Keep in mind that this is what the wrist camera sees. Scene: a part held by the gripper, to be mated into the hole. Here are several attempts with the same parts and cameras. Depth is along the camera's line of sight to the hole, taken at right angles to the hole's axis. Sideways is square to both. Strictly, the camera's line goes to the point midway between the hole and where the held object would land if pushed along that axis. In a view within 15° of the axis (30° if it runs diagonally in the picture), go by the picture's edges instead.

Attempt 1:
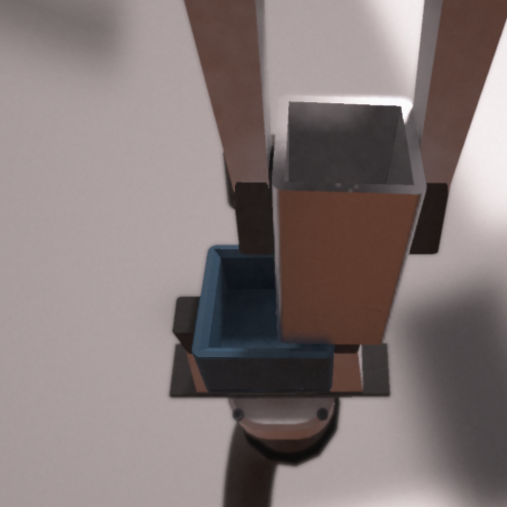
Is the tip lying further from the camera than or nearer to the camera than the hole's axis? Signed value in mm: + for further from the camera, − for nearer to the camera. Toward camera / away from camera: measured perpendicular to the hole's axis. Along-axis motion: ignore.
-2.2
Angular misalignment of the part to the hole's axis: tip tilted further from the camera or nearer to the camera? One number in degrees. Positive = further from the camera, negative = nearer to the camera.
-1.4
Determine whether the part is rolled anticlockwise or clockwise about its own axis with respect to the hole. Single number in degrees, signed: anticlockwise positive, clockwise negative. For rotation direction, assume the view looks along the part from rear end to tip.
0.0
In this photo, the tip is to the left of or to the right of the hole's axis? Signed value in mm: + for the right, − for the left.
18.7
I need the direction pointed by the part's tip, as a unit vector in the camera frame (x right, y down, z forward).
[-0.05, 0.64, 0.76]
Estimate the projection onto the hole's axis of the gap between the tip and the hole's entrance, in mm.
1.1

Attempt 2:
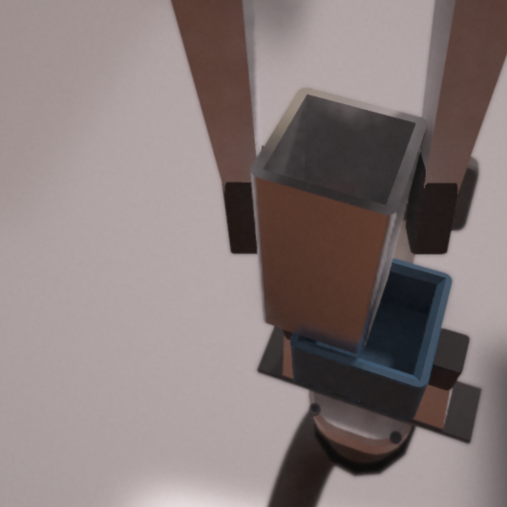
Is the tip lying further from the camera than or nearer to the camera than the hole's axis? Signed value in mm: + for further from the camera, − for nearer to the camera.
2.5
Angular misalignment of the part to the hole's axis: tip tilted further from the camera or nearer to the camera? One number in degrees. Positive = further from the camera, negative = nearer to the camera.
0.5
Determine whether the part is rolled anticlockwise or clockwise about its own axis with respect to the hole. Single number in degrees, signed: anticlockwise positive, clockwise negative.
0.2
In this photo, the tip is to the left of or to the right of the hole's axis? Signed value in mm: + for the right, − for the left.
-14.0
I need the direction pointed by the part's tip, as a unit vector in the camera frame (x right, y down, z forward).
[-0.06, 0.61, 0.79]
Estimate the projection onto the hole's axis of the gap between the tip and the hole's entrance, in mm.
0.8

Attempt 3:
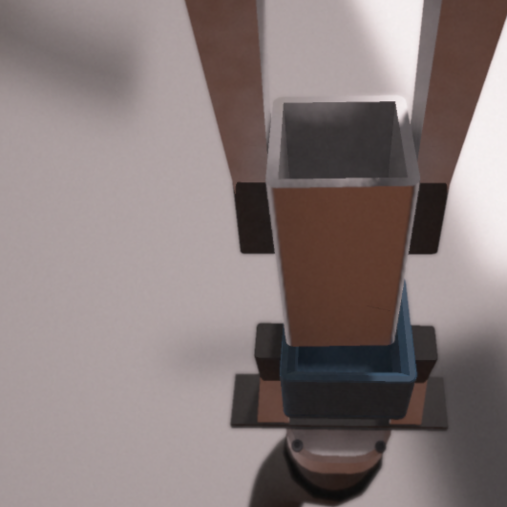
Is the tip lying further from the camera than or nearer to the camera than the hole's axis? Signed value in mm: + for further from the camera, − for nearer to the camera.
0.1
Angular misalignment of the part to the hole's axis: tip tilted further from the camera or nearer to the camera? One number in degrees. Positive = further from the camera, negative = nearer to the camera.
1.5
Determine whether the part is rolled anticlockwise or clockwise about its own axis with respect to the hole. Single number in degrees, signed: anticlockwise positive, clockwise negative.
1.2
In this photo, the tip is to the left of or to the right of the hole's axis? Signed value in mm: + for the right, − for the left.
-2.9
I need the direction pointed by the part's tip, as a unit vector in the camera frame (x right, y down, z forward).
[0.01, 0.67, 0.75]
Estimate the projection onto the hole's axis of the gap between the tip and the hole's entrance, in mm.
11.5

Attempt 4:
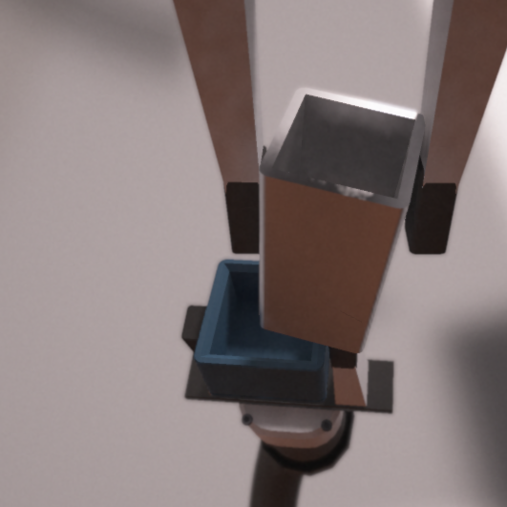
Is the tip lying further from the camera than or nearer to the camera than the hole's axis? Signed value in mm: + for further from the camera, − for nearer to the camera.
-6.7
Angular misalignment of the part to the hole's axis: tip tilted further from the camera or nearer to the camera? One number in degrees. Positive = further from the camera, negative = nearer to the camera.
1.6
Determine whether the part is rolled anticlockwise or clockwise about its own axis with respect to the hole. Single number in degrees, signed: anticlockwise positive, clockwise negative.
-9.0
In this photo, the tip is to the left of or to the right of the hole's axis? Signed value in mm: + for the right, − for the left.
17.3
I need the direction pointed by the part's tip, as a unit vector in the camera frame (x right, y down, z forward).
[-0.09, 0.63, 0.77]
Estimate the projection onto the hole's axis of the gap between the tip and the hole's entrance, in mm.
13.2

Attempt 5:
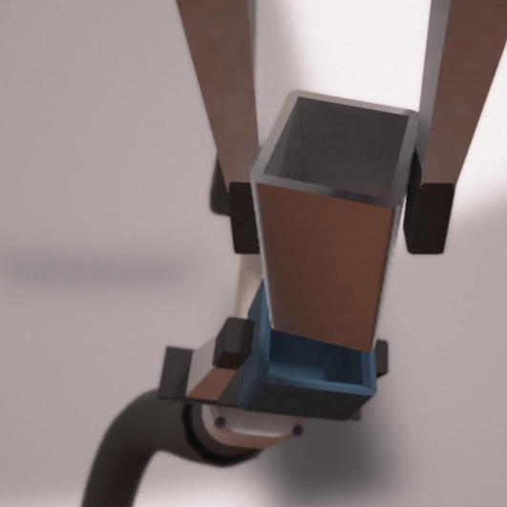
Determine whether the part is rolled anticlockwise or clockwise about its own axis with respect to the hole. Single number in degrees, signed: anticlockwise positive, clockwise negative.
-15.1
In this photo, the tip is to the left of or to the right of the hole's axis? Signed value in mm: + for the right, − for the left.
-2.6
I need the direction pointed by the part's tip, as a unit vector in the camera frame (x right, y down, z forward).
[-0.02, 0.62, 0.78]
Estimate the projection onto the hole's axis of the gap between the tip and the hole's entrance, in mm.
22.7

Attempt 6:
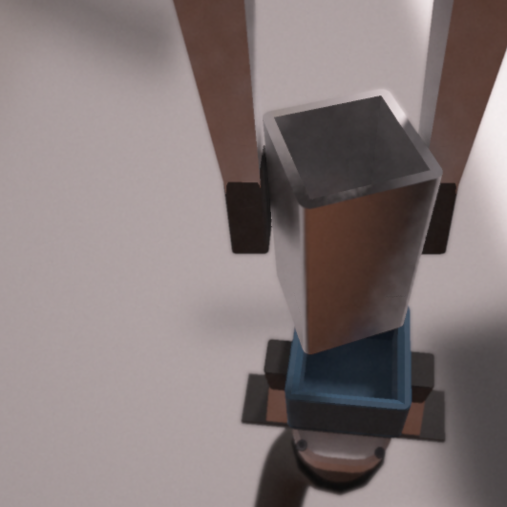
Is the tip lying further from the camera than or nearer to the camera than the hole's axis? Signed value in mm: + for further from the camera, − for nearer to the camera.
1.6
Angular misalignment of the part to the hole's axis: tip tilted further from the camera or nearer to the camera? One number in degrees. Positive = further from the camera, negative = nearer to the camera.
1.3
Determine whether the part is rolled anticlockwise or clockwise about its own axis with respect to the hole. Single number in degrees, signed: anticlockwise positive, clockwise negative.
24.4
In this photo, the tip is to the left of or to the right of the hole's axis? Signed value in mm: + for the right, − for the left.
-5.2
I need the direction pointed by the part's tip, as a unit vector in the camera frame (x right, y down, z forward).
[-0.02, 0.63, 0.78]
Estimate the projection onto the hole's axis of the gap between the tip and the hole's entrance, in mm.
27.0

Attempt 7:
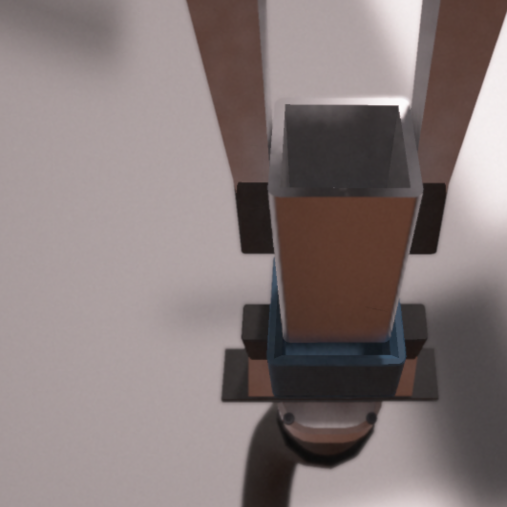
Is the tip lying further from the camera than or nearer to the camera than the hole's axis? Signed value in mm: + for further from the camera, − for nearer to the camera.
0.0
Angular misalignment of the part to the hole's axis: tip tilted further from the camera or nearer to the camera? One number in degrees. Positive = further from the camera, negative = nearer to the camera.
0.0
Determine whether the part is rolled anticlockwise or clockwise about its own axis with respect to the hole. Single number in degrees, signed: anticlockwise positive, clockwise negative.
0.0
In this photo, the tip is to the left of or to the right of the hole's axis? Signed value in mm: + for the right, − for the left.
0.0
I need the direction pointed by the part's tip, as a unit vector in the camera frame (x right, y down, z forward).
[-0.02, 0.62, 0.78]
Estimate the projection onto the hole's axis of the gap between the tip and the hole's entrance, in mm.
4.8

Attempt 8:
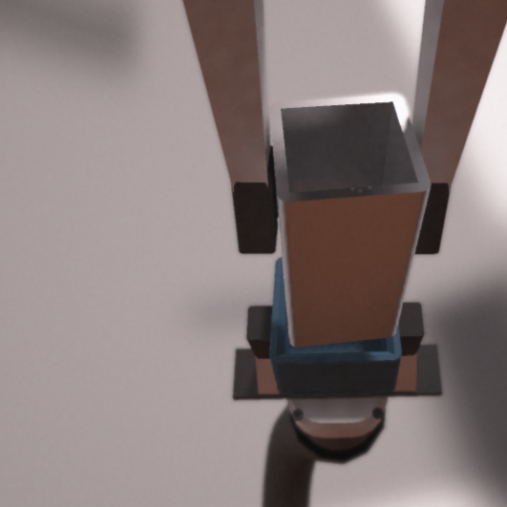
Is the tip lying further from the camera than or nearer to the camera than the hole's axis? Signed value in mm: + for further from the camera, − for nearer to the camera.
-4.3
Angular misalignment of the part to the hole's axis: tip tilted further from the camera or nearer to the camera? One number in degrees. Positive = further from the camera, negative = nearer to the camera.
-0.1
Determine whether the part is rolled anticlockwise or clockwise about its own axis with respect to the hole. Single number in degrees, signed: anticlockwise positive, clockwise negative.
6.3
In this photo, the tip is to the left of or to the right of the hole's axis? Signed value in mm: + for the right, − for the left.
0.9
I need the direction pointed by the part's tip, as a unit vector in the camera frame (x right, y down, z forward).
[-0.02, 0.62, 0.78]
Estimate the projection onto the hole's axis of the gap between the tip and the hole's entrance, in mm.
12.1
